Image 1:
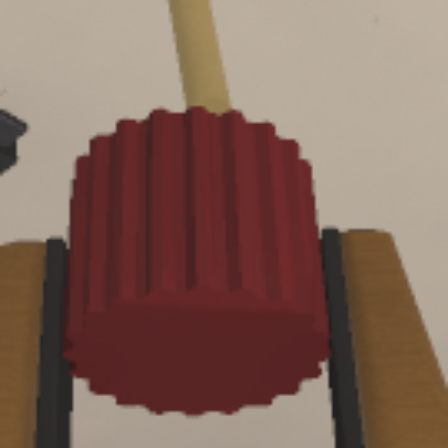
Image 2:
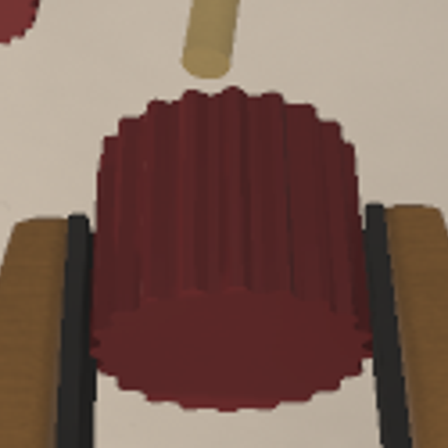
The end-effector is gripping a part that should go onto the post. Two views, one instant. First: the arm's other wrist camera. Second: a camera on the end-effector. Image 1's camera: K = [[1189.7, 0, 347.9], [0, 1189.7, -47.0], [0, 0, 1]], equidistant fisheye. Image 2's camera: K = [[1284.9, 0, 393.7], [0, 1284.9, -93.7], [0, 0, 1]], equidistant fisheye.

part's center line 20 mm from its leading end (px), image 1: (197, 346)
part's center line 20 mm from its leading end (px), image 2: (231, 344)
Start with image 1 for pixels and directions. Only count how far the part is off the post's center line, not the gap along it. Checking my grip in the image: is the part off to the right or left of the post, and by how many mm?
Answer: Left, 3.3 mm
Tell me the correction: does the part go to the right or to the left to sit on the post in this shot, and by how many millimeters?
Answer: To the right, 3.3 millimeters
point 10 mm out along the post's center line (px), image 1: (222, 180)
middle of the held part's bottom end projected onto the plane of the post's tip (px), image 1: (178, 105)
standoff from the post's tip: 11.6 mm
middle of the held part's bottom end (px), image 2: (227, 166)
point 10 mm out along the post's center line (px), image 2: (193, 140)
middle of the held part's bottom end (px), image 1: (192, 185)
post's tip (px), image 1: (209, 112)
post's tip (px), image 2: (205, 63)
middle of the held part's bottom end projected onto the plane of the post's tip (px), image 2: (239, 76)
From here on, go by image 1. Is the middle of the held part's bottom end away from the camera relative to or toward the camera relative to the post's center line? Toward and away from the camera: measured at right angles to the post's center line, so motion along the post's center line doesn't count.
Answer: toward
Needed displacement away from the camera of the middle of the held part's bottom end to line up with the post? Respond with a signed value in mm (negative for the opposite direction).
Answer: 2.1
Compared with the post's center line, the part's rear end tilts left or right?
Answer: left
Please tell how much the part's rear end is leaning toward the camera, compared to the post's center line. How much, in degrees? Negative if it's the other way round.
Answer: 0
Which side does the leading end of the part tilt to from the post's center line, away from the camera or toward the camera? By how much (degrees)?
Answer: 0°
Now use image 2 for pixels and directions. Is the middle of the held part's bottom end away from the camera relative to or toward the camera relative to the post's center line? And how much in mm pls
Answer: away, 1.3 mm
